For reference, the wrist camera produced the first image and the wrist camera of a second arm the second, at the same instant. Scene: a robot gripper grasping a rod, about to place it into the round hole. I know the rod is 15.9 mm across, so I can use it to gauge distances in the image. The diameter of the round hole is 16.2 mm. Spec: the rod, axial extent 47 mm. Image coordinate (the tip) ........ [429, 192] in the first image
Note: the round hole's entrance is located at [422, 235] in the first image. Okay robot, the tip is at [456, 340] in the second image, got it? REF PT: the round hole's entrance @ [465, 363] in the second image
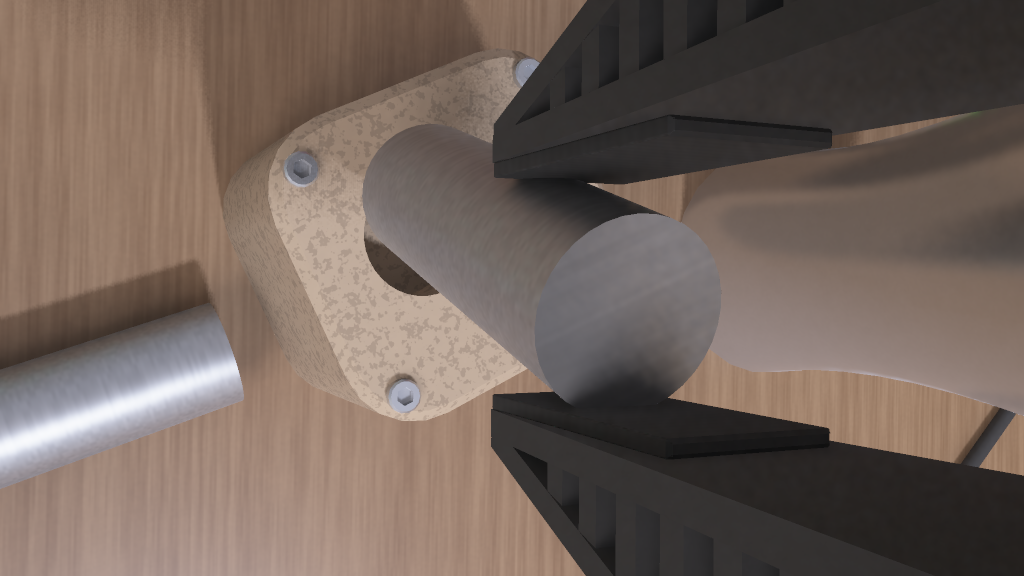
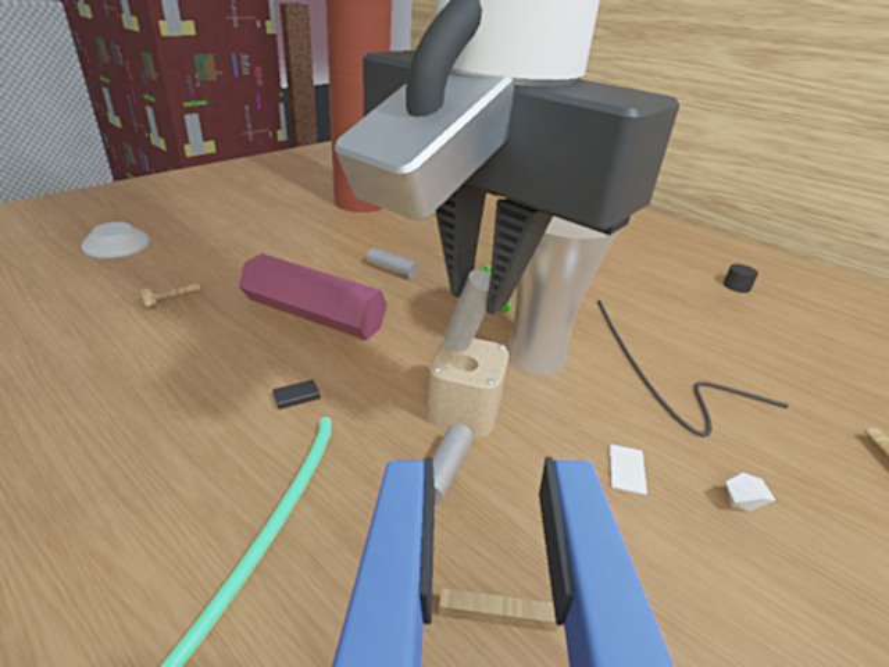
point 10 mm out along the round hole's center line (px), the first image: [449, 231]
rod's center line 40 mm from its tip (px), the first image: [588, 291]
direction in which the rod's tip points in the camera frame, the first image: [-0.39, -0.28, 0.88]
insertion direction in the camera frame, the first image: [-0.41, 0.00, 0.91]
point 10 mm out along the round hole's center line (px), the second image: [466, 350]
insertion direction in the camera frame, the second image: [-0.07, 0.82, 0.57]
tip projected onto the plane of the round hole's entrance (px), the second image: [454, 364]
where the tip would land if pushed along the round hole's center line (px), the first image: [385, 203]
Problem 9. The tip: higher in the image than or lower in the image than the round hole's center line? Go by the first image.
higher
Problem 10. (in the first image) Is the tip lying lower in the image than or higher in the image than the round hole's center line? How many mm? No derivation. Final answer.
higher, 5 mm
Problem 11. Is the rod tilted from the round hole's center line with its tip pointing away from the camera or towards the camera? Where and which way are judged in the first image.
away
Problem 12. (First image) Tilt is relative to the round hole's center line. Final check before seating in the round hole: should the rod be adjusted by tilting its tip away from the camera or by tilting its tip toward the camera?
It should be adjusted by tilting its tip 3° toward the camera.
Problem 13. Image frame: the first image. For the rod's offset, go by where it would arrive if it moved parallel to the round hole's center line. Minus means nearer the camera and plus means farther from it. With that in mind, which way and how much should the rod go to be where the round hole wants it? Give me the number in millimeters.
+4 mm
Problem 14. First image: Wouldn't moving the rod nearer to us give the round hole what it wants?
No
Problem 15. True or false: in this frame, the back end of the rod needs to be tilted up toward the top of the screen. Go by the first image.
True
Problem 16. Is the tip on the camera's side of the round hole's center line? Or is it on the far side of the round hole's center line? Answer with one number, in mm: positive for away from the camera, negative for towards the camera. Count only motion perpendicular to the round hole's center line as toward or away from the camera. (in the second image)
-2
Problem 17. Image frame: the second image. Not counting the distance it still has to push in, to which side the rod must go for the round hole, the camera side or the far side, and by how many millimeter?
To the far side, 2 mm.
